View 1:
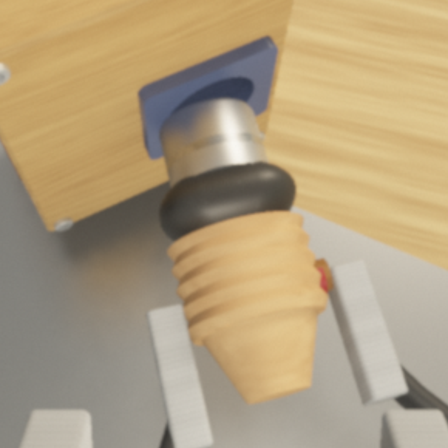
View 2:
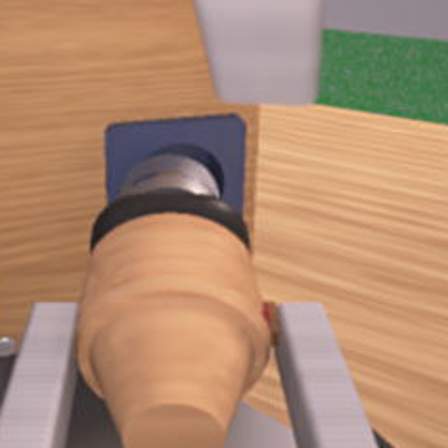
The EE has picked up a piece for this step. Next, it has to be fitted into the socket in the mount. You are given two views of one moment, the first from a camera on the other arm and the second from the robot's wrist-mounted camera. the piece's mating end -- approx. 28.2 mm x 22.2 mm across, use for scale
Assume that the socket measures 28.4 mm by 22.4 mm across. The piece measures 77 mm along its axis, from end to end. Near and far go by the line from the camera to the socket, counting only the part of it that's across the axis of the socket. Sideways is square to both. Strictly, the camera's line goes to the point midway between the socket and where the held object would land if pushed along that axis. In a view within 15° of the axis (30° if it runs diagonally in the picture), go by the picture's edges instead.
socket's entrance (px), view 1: [211, 106]
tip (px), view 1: [205, 121]
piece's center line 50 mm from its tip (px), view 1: [250, 289]
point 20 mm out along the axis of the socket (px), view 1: [242, 163]
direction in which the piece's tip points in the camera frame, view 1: [-0.24, -0.86, 0.46]
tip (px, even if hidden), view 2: [168, 197]
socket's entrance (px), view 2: [177, 188]
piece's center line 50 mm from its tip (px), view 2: [171, 321]
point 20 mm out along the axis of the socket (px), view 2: [196, 225]
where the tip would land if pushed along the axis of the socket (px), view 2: [166, 192]
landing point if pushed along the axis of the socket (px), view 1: [200, 112]
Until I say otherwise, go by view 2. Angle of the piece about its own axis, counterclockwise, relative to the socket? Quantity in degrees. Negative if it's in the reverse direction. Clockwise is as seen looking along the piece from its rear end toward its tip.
0.0
